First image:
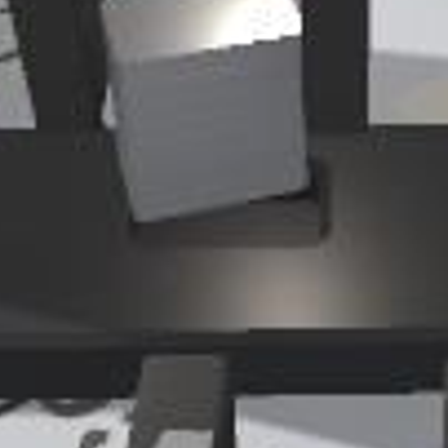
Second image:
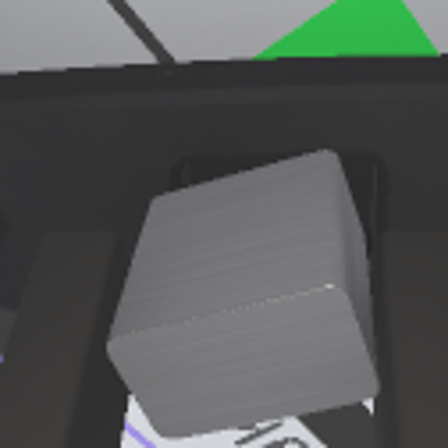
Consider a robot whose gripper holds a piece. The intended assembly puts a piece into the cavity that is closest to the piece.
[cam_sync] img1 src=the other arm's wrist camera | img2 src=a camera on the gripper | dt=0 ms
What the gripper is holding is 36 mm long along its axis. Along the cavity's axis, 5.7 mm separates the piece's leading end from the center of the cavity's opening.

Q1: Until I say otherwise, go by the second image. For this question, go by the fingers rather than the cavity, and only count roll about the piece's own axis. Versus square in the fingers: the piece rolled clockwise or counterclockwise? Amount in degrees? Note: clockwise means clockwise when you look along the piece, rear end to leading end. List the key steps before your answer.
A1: Across its leading end, its midline runs from (169, 247) to (352, 198)
Square in the fingers, that would run from (162, 223) to (355, 223)
So it's rolled about 17° counterclockwise
Answer: 17 degrees counterclockwise
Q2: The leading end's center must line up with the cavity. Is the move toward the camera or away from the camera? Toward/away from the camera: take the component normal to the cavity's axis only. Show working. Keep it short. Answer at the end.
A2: The second image: leading end at (258, 223), cavity at (280, 216)
The first image: leading end at (212, 170), cavity at (231, 201)
Let g be the gap along the axis, d the offset away from the second image's camera, and s the offset to the right in the second image
s ≈ -3.6 mm
In the second image it looks 1.4 mm out along the axis: 0.53 g + 0.85 d + 0.02 s = 1.4
In the first image it looks 5.9 mm out along the axis: 0.73 g - 0.67 d - 0.14 s = 5.9
Solving: g = 5.7 mm, d = -1.8 mm
Answer: away
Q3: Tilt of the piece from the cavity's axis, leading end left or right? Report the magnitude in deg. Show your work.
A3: Leading end at (258, 223)
30 mm back along its center line: (246, 340)
If it were straight, that would be at (246, 340)
The difference has a component of 0.0 px left
At about 7.32 px/mm, that's 0.0 / 7.32 = 0.0 mm
Its rear end leans asin(0.0 / 30) = 0° that way
Answer: 0 degrees
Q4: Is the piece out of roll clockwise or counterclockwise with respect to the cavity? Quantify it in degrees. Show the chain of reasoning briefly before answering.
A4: Across its leading end, its midline runs from (169, 247) to (352, 198)
Matched to the cavity, that would run from (162, 226) to (355, 221)
So it's rolled about 15° counterclockwise
Answer: 15 degrees counterclockwise
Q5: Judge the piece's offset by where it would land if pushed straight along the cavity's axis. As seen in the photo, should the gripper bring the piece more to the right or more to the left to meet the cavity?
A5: It should bring it more to the right.
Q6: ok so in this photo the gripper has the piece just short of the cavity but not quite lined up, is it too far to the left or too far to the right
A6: too far to the left
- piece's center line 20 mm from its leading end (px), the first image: (206, 87)
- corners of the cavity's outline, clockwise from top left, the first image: (147, 164), (320, 162), (321, 239), (136, 242)
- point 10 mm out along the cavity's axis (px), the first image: (228, 161)
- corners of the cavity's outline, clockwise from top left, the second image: (178, 166), (377, 160), (375, 263), (191, 267)
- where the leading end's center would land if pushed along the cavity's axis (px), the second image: (260, 206)
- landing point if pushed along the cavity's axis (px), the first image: (214, 193)
